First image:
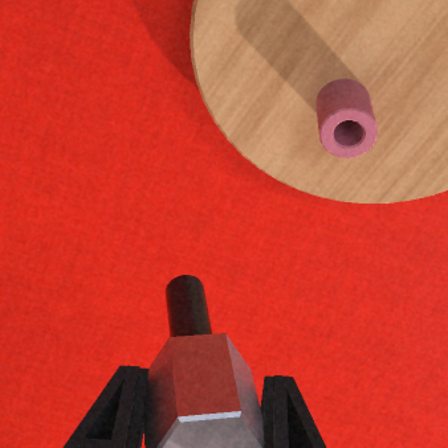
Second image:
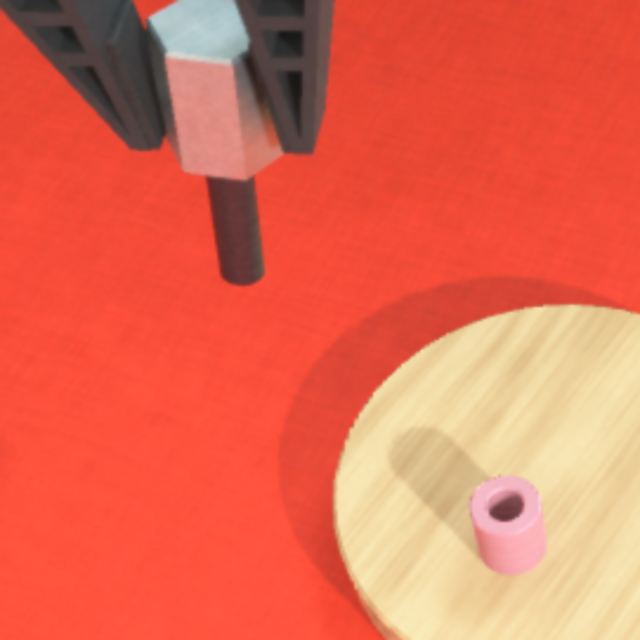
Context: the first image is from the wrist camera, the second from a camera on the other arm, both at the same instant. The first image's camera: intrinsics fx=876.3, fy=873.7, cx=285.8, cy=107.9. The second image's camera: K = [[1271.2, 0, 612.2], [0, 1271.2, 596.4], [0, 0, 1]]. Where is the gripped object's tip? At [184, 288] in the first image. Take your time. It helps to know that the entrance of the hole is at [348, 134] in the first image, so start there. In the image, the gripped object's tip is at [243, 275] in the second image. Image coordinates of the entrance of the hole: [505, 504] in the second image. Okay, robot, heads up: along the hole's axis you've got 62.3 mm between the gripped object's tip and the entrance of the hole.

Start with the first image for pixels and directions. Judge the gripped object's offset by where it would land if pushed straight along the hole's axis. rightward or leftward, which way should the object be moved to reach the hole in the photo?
rightward
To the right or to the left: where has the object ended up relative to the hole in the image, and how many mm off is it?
To the left, 35.4 mm
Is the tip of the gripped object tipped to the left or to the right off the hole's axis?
Left
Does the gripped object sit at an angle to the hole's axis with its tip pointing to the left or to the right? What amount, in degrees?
Left, 9°
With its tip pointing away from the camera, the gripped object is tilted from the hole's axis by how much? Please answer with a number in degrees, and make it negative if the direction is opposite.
7
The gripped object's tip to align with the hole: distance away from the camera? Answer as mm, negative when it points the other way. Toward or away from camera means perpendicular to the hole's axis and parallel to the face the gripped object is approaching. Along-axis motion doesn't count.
5.8
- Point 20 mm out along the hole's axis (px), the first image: [356, 179]
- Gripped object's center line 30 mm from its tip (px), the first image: [200, 399]
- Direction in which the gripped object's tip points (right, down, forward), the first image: [-0.19, -0.37, 0.91]
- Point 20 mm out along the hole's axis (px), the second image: [494, 446]
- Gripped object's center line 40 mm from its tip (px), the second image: [212, 41]
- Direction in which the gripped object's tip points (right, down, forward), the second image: [-0.13, 0.58, 0.81]
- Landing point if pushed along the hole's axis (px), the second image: [329, 490]
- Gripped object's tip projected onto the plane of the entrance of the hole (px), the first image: [203, 119]
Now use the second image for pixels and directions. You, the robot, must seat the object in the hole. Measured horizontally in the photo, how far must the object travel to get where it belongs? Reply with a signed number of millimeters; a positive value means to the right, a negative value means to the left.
+32.8 mm
